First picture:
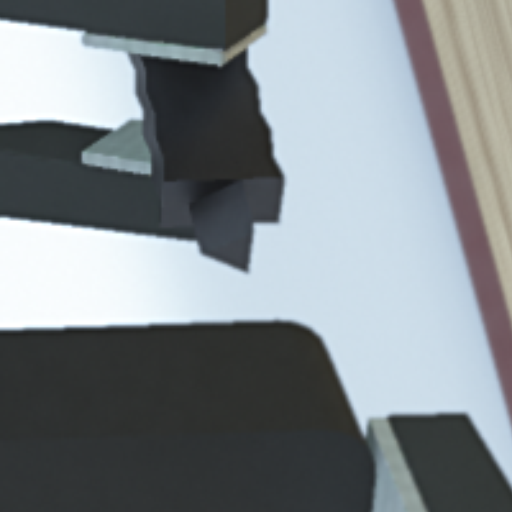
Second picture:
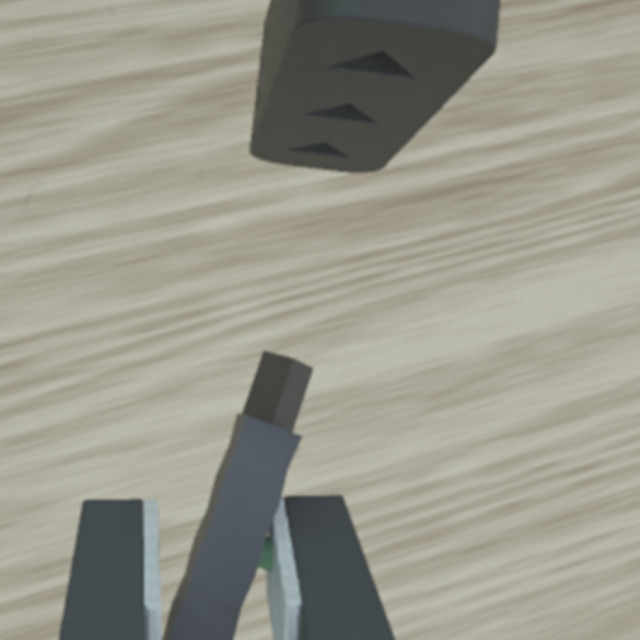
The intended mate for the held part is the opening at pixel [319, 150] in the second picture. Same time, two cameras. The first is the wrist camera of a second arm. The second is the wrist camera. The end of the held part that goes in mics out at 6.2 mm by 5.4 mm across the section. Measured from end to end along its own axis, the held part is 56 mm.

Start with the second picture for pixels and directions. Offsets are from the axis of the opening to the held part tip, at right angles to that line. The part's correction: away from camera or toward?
Toward the camera.
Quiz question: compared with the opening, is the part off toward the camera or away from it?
Away from it
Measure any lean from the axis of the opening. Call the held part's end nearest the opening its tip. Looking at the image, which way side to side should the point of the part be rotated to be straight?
Left
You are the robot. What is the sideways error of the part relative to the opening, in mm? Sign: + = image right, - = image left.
-1 mm
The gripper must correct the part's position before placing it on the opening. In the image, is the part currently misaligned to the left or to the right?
To the left
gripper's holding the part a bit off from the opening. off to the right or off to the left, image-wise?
to the left
